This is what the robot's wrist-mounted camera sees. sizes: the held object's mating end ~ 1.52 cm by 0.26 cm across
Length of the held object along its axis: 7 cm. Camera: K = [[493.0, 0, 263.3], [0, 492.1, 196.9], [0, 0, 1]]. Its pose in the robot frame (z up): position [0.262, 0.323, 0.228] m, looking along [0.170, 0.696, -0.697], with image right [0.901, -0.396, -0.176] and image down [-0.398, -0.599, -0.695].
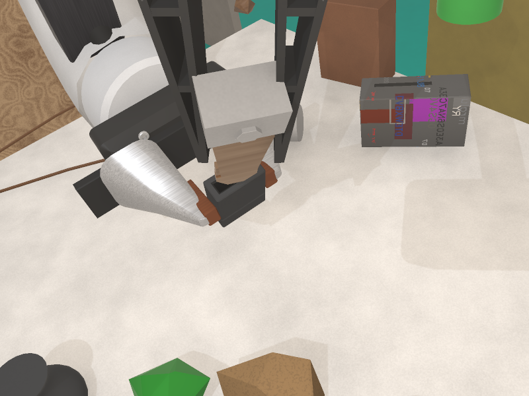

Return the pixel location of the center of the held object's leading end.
(235, 181)
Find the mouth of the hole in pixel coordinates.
(234, 176)
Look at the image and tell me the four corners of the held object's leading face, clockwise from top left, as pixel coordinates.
(226, 181), (243, 178), (243, 180), (227, 184)
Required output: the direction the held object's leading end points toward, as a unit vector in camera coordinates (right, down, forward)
[-0.08, 0.28, 0.96]
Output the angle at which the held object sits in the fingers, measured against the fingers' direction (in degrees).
29
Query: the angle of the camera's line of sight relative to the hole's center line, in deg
26
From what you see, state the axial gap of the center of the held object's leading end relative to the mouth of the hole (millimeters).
7.3
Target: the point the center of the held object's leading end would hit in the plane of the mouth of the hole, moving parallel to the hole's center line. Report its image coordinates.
(236, 189)
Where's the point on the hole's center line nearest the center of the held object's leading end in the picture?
(233, 168)
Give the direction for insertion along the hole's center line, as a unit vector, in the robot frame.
[0.00, 0.41, -0.91]
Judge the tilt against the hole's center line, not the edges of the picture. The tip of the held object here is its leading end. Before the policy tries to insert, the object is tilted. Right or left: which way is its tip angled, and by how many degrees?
Left, 4 degrees
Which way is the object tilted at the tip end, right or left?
Left
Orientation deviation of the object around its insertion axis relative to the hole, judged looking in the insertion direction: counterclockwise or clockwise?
clockwise
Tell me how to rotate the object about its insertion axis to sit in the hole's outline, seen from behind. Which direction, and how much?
Counterclockwise, 21 degrees
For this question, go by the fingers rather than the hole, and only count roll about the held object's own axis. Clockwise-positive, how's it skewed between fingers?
-14°
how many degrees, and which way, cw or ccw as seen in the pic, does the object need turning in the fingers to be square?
14° cw
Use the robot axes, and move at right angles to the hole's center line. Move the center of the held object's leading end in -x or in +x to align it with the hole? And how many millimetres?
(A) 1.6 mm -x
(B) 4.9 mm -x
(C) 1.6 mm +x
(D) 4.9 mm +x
C
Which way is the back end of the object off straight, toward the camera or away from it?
Toward the camera, by 7°.
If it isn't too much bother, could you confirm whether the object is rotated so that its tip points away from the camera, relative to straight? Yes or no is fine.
Yes
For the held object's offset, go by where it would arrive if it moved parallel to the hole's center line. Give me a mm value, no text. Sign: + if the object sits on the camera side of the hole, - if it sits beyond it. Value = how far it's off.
5.7
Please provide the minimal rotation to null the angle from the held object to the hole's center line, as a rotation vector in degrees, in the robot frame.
[-8, -1, 0]
